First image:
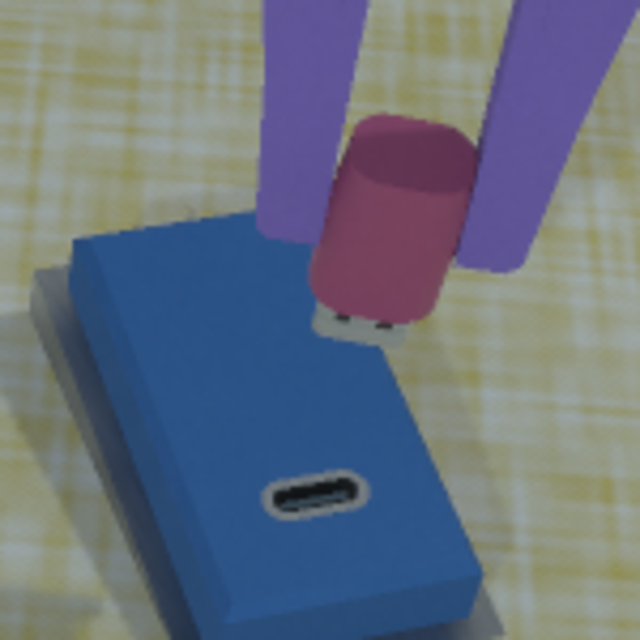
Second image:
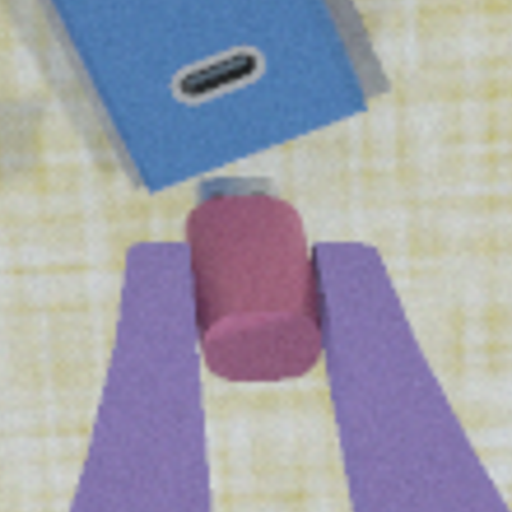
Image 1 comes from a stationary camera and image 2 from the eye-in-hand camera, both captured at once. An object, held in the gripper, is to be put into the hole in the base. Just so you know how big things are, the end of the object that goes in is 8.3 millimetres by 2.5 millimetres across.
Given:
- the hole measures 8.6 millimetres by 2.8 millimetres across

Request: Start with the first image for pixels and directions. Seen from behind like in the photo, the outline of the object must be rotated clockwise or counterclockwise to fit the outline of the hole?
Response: counterclockwise
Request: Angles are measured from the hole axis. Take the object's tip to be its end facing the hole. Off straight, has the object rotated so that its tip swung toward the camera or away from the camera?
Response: Away from the camera
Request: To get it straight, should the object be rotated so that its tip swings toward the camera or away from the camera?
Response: Toward the camera
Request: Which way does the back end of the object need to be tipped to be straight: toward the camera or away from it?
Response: The back end needs to be tipped away from the camera.
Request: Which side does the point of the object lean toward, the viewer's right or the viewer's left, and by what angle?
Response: The viewer's left, 2°
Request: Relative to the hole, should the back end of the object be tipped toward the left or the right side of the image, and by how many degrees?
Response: Toward the left side, 2 degrees
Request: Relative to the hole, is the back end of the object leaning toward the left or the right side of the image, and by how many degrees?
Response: Toward the right side, 2 degrees
